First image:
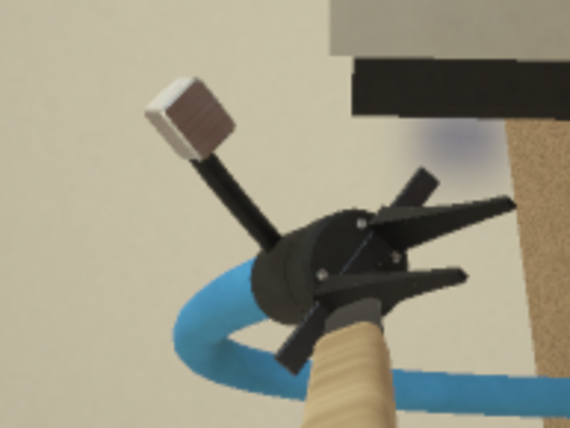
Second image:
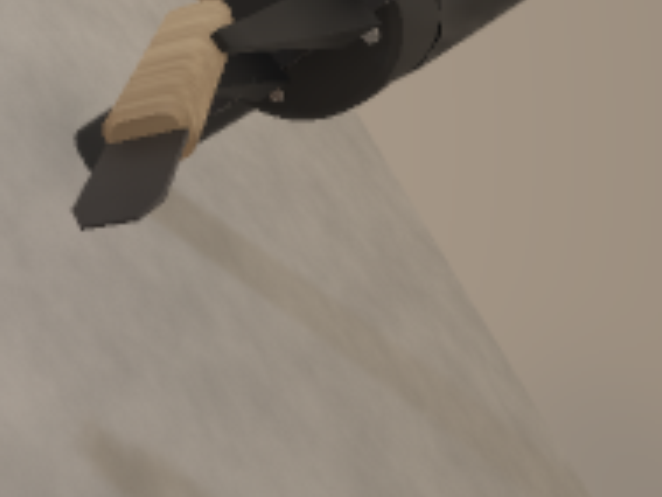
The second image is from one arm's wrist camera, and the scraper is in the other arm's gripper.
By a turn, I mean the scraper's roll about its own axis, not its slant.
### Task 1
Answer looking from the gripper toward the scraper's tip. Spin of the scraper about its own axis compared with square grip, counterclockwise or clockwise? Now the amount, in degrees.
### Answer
counterclockwise, 22.6 degrees

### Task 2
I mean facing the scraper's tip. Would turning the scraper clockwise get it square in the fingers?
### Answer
no

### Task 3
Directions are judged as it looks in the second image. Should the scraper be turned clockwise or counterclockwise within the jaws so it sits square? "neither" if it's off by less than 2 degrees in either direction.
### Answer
counterclockwise

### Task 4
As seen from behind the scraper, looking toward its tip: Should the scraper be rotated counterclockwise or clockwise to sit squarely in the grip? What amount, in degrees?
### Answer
clockwise, 22.6 degrees
